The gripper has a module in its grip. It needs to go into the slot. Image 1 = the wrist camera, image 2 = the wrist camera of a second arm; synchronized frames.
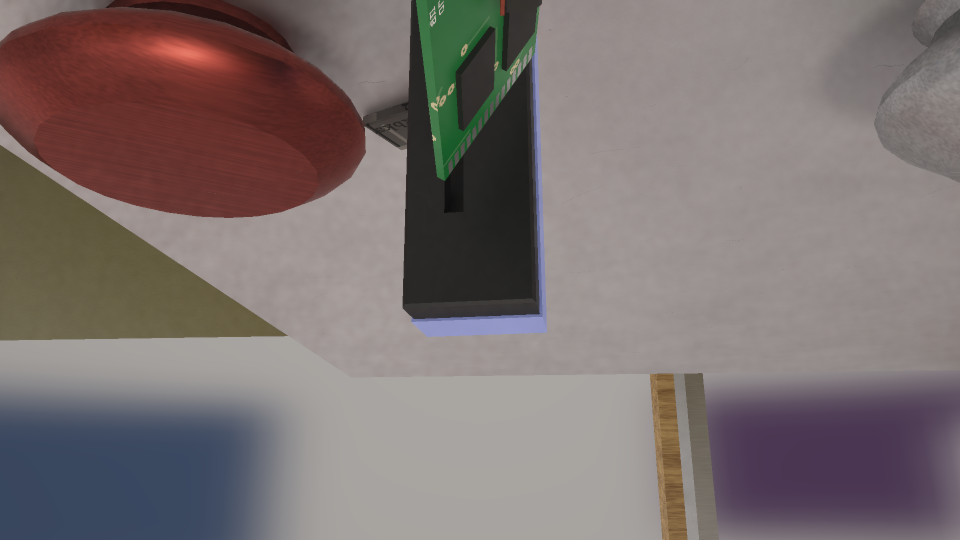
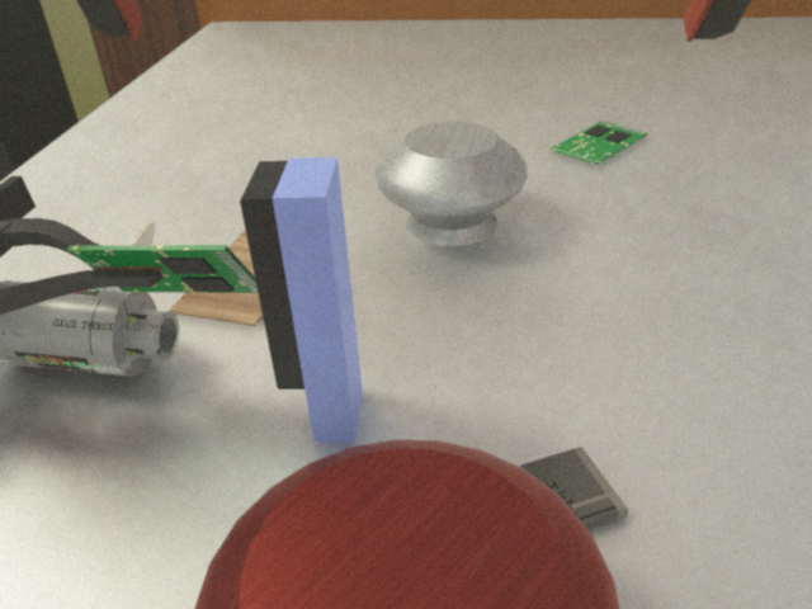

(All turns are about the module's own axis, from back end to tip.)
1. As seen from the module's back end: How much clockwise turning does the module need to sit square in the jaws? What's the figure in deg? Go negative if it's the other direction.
-31
